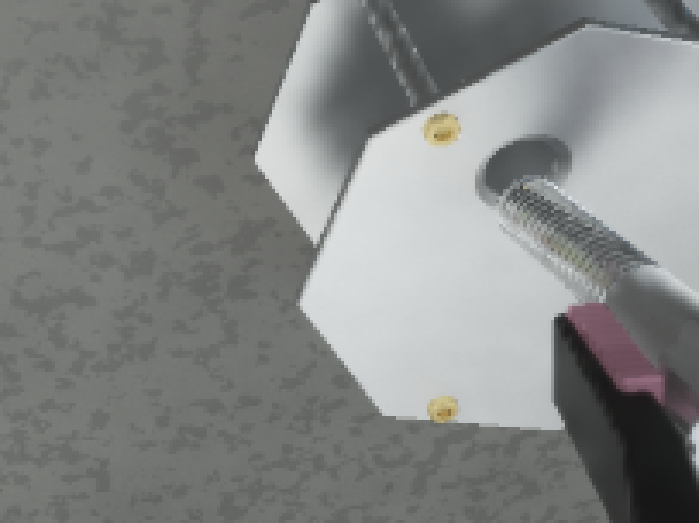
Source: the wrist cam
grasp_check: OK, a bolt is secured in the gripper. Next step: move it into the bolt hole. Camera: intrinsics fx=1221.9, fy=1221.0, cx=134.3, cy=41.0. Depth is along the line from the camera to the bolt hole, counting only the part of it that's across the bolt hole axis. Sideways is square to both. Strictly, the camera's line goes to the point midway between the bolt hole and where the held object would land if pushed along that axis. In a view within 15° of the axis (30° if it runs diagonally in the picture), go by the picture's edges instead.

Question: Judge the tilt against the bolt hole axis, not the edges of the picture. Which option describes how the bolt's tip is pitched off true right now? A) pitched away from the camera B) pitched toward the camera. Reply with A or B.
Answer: A
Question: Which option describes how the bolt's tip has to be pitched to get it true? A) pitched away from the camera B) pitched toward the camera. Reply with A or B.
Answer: B
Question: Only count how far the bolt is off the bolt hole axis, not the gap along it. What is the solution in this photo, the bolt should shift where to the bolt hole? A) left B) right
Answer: B
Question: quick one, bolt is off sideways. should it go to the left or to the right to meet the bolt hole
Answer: to the right
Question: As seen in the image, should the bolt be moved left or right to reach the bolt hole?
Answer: Right
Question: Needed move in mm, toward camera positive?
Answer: 5 mm
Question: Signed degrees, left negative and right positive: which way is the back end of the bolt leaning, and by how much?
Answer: +12°
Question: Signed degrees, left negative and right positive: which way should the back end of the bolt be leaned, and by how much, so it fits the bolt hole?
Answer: -12°
